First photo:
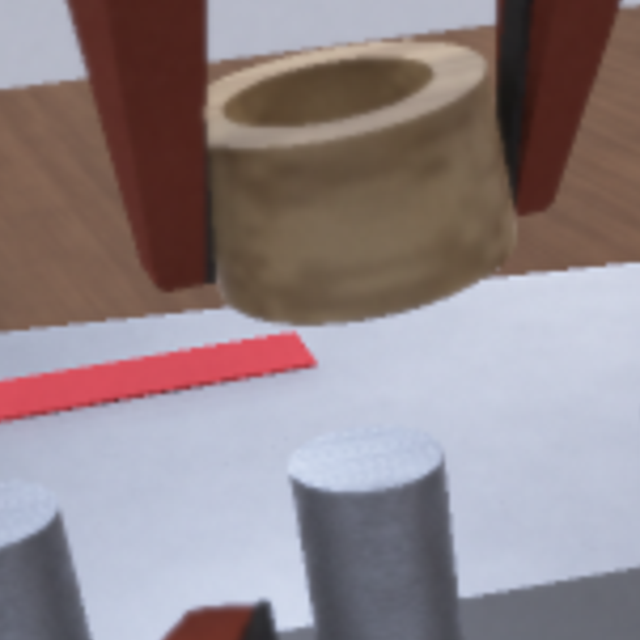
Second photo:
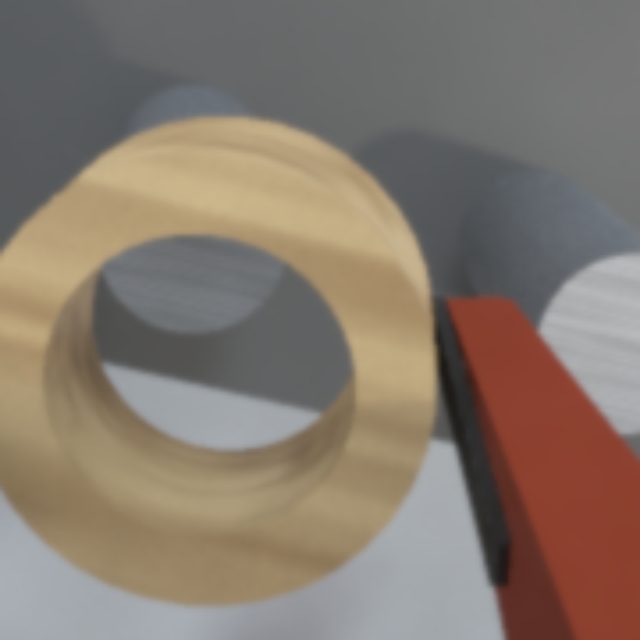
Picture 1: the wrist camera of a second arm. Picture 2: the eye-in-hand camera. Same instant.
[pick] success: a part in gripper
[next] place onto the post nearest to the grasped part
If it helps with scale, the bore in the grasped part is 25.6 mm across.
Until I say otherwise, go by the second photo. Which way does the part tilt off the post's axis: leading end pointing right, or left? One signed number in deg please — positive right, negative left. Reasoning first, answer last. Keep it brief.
Leading end at (226, 320)
20 mm back along its center line: (200, 383)
If it were straight, that would be at (231, 382)
The difference has a component of 30.4 px left
At about 12.24 px/mm, that's 30.4 / 12.24 = 2.5 mm
Its back end leans asin(2.5 / 20) = 7° that way, so its leading end points right
Answer: 7

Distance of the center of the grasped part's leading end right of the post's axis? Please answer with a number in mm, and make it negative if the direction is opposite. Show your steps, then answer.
Leading end at (226, 320), post at (192, 240)
Gap along the axis ≈ 27.5 mm
Pushed straight on, it lands at (222, 256)
Its miss has a component of 29.7 px right
Scale that way ≈ 9.15 px/mm
Offset = 29.7 / 9.15 = 3.2 mm
Answer: 3.2

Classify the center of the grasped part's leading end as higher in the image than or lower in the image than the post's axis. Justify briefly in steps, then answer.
Leading end at (226, 320), post at (192, 240)
Gap along the axis ≈ 27.5 mm
Pushed straight on, it lands at (222, 256)
Its miss has a component of 16.4 px down in the image
Scale that way ≈ 8.96 px/mm
Offset = 16.4 / 8.96 = 1.8 mm
Answer: Lower

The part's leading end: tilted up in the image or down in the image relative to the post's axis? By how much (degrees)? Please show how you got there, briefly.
Leading end at (226, 320)
20 mm back along its center line: (200, 383)
If it were straight, that would be at (231, 382)
The difference has a component of 0.6 px down in the image
At about 11.71 px/mm, that's 0.6 / 11.71 = 0.1 mm
Its back end leans asin(0.1 / 20) = 0° that way
Answer: 0°

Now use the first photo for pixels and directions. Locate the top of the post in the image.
(366, 457)

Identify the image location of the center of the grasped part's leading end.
(370, 260)

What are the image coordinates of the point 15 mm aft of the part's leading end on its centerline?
(342, 145)

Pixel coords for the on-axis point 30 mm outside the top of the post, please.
(338, 242)

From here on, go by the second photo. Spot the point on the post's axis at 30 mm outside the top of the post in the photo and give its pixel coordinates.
(191, 308)

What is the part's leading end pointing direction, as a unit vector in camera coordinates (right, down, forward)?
[0.09, -0.28, 0.96]

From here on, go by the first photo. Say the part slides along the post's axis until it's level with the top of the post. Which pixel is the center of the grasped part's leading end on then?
(394, 456)
